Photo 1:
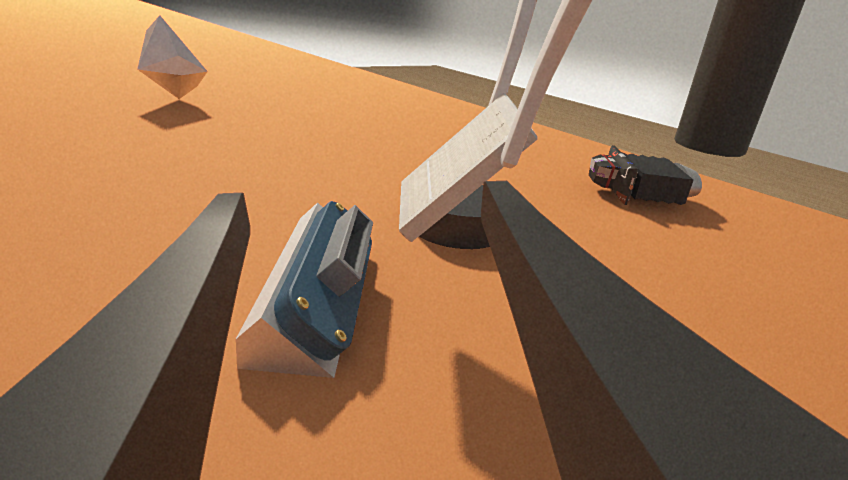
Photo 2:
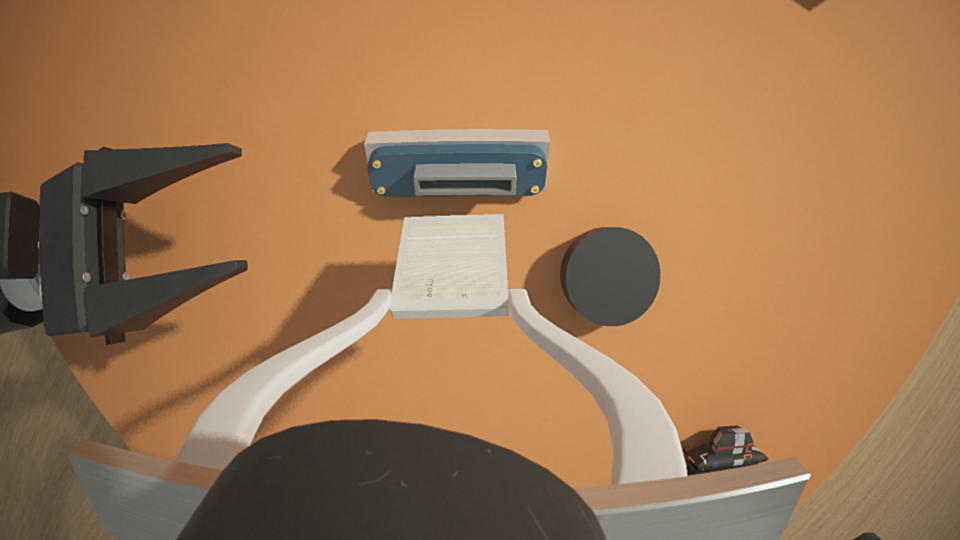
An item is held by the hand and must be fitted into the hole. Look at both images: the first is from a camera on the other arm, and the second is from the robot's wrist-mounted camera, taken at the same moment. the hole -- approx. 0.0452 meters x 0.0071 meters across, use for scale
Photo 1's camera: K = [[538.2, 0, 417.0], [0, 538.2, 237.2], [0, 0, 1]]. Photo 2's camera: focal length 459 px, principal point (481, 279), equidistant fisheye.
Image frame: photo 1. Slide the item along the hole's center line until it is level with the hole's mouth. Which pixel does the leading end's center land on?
(360, 247)

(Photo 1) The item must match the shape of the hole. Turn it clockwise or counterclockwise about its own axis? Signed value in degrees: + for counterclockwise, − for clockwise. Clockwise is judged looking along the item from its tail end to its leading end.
-2

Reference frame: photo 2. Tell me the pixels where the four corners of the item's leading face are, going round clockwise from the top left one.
(406, 217), (501, 214), (501, 222), (408, 225)

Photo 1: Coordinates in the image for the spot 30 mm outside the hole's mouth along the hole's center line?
(415, 189)

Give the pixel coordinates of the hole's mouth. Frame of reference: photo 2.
(464, 185)

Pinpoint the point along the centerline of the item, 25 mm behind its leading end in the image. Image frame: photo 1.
(456, 166)

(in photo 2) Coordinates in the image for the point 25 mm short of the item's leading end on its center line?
(451, 259)

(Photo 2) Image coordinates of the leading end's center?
(454, 219)

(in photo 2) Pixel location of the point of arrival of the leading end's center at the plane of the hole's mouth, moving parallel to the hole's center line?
(455, 189)

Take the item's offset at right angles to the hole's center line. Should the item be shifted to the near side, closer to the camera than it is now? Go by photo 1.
No

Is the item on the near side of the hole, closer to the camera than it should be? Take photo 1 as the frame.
Yes

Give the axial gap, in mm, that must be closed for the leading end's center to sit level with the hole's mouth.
22.7 mm

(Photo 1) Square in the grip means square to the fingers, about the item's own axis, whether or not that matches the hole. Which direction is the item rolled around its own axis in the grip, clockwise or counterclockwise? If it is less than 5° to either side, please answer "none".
none

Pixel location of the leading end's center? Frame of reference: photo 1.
(404, 210)

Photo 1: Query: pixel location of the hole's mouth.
(358, 238)

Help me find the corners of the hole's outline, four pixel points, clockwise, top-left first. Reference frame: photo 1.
(358, 209), (370, 220), (357, 272), (343, 259)

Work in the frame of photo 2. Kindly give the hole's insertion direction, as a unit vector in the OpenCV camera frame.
[-0.01, -0.75, 0.67]

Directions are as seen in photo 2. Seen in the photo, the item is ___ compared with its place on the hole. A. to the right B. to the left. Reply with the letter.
B

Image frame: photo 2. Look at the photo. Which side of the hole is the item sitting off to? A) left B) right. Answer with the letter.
A
